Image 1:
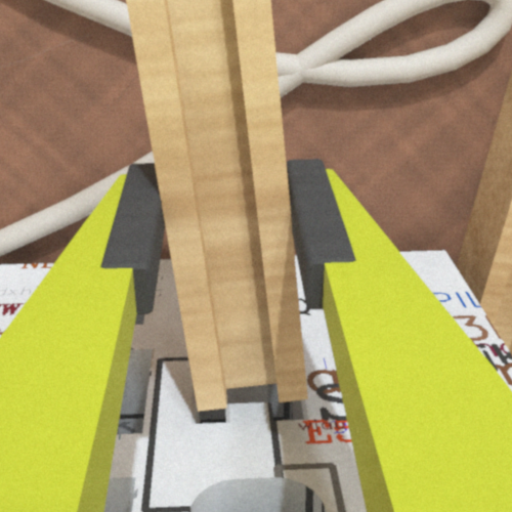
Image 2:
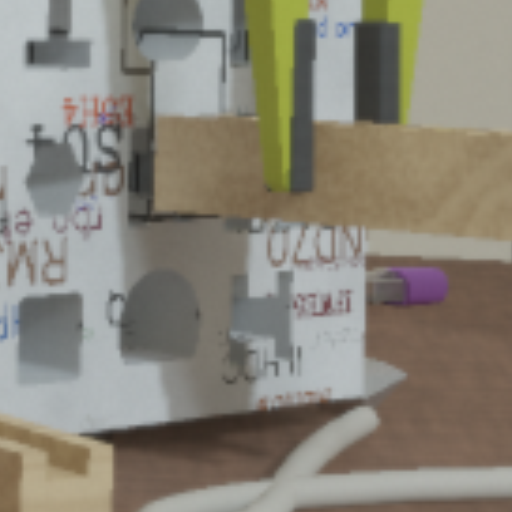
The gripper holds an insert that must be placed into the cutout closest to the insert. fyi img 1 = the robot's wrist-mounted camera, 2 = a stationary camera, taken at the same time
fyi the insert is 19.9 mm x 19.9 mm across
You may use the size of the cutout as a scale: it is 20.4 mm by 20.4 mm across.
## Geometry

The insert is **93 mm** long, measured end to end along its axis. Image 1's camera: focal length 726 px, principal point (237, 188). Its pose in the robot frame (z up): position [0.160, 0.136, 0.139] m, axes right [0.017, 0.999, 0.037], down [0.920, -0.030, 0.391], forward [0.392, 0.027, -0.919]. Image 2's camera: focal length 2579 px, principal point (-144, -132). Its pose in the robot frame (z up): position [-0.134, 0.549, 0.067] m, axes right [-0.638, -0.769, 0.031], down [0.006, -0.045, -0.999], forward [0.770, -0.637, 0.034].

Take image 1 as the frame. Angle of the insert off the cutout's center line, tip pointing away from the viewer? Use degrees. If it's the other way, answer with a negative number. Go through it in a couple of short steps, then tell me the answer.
If it were straight, the insert would be seen about 53° from end-on
It's seen about 52° from end-on
Its rear end leans 53 - 52 = 1° toward the viewer, so its tip points away from the viewer
Final answer: 1
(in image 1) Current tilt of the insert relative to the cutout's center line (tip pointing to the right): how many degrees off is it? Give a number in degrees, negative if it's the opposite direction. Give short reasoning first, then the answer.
Tip at (250, 369)
50 mm back along its center line: (218, 124)
If it were straight, that would be at (247, 119)
The difference has a component of 29.4 px to the left
At about 6.1 px/mm, that's 29.4 / 6.1 = 4.8 mm
Its rear end leans asin(4.8 / 50) = 6° that way, so its tip points to the right
Final answer: 6
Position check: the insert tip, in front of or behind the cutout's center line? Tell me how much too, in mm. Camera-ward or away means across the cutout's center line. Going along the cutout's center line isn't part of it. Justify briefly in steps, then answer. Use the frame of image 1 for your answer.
Image 1: tip at (250, 369), cutout at (247, 384)
Image 2: tip at (184, 161), cutout at (164, 175)
Let g be the gap along the axis, d the offset away from image 1's camera, and s the offset to the right in image 1
s ≈ 0.7 mm
In image 1 it looks 2.7 mm out along the axis: 0.79 g + 0.62 d = 2.7
In image 2 it looks -3.5 mm across the axis (down is positive): 1.0 d + 0.07 s = -3.5
Solving: g = 6.2 mm, d = -3.5 mm
Final answer: In front, 3.5 mm
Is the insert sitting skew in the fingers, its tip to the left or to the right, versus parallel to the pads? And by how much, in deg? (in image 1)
Right, 6 degrees
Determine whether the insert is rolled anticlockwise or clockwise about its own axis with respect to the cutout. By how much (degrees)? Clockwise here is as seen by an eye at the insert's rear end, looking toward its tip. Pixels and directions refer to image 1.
Clockwise, 1 degree
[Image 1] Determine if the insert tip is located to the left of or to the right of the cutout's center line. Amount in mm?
Right, 0.7 mm
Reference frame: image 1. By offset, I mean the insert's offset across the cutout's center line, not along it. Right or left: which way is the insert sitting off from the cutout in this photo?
right
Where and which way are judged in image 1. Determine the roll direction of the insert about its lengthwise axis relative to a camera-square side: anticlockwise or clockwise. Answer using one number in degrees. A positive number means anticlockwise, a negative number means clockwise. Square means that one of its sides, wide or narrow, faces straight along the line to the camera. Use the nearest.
-2
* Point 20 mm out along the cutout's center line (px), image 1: (246, 297)
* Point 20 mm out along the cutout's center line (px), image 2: (233, 183)
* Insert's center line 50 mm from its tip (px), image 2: (383, 175)
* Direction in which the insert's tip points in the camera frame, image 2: [-0.71, 0.02, 0.70]
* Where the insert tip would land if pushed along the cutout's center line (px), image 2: (162, 159)
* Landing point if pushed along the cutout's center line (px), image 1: (250, 395)
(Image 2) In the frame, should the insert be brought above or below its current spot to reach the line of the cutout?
Below
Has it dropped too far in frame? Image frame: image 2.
No
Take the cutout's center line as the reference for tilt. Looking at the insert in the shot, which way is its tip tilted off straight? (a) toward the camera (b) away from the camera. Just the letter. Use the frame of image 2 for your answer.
a
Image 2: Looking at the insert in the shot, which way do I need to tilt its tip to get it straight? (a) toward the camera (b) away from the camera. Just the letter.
b
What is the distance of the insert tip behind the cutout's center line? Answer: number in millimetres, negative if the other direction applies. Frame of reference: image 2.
-0.9
